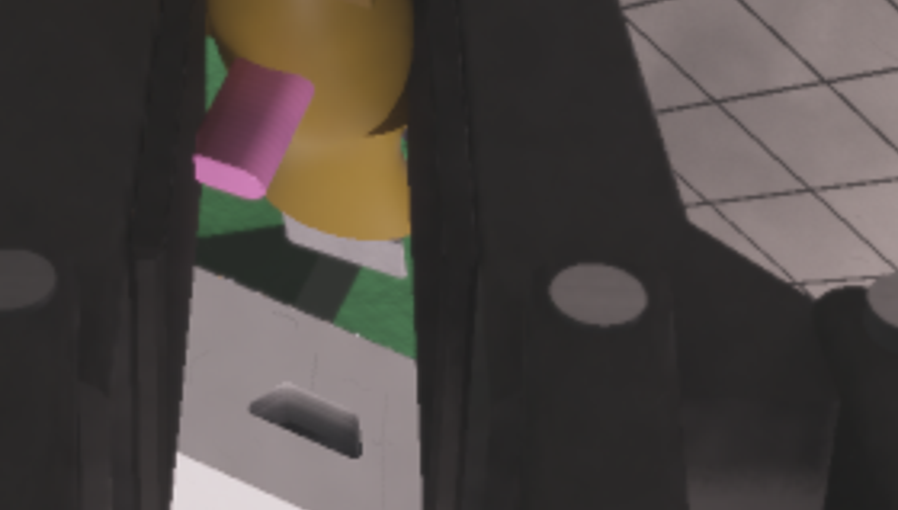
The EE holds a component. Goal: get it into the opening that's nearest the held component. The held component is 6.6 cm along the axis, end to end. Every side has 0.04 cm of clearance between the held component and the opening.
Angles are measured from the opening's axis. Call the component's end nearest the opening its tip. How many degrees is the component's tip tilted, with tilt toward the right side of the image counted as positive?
4.8°
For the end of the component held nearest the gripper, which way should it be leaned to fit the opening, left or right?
right
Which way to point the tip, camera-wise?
Away from the camera.
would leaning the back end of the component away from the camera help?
no
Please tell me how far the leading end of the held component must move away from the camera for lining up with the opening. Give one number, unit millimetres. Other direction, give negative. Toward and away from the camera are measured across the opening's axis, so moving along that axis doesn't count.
-2.1
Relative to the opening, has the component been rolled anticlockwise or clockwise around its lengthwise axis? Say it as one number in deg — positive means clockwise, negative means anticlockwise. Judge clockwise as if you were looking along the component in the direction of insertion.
-2.0
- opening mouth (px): x=311, y=416
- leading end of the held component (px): x=353, y=244
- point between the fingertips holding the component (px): x=309, y=11
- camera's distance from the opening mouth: 20.3 cm
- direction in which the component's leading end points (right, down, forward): [0.10, 0.63, 0.77]
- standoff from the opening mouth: 28.6 mm
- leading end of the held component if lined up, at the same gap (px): x=304, y=270
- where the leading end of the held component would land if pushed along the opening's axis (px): x=354, y=392
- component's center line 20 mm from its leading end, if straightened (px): x=352, y=114
